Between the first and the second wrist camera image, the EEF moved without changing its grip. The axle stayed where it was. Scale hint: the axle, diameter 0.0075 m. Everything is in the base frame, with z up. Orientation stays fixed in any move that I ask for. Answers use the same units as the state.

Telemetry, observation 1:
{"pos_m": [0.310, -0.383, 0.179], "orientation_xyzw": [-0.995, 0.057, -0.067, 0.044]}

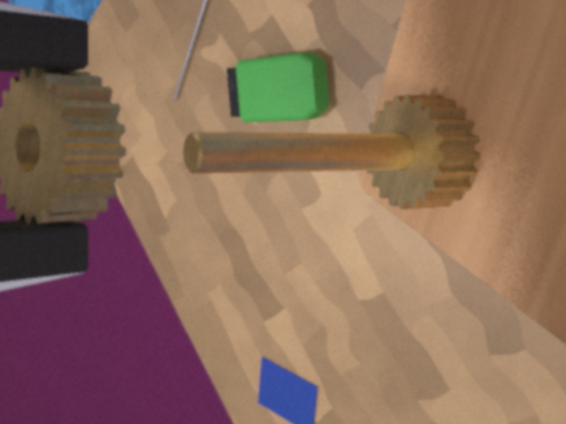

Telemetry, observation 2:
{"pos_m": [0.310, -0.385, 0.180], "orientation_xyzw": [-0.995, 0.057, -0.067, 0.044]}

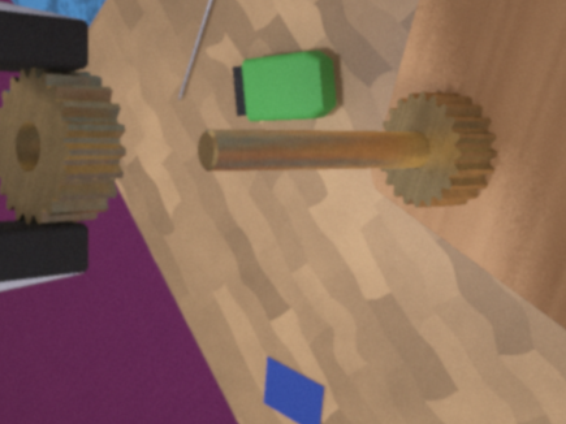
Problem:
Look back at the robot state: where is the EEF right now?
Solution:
[0.310, -0.385, 0.180]
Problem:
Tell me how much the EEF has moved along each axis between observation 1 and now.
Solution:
[0.000, -0.002, 0.001]
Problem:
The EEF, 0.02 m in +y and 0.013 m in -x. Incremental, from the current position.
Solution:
[-0.013, 0.020, 0.000]
